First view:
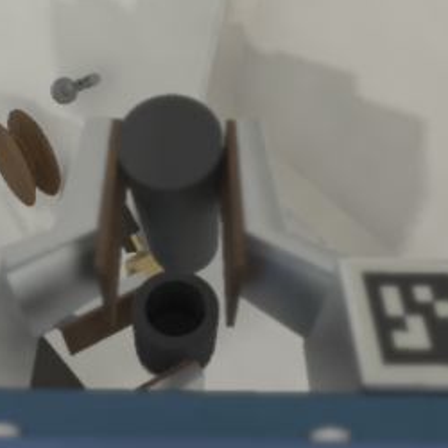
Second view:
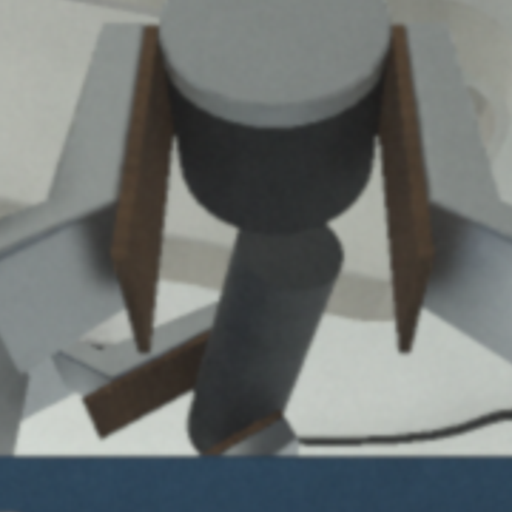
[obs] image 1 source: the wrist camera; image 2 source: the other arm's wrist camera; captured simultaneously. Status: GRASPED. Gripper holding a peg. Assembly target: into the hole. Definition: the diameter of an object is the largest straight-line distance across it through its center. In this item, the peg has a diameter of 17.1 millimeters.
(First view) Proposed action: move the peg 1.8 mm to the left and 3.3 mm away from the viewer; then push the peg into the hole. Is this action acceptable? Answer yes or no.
No. That move goes the wrong way. Tilt the peg's back end 3° to the right and 17° away from the viewer, pivoting on its tip. Move the peg 1.8 mm to the left and 3.3 mm toward the viewer. Then slide it straight in.
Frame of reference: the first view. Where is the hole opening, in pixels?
[175, 307]
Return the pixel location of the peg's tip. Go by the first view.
[183, 240]
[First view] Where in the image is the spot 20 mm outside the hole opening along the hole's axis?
[175, 269]
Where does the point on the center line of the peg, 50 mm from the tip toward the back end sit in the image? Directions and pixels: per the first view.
[170, 145]
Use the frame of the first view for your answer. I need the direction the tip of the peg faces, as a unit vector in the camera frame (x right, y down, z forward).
[0.05, 0.41, 0.91]
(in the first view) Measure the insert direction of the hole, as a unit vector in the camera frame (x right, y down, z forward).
[-0.01, 0.65, 0.76]
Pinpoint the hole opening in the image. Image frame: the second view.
[276, 153]
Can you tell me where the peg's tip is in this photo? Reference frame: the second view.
[290, 246]
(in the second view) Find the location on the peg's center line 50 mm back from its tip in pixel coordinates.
[232, 421]
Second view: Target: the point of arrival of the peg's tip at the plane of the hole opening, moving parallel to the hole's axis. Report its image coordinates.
[291, 133]
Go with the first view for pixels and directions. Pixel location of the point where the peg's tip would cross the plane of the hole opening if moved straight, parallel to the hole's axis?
[182, 297]
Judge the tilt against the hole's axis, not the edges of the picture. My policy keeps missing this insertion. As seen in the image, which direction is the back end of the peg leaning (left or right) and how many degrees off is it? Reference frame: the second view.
Left, 13 degrees
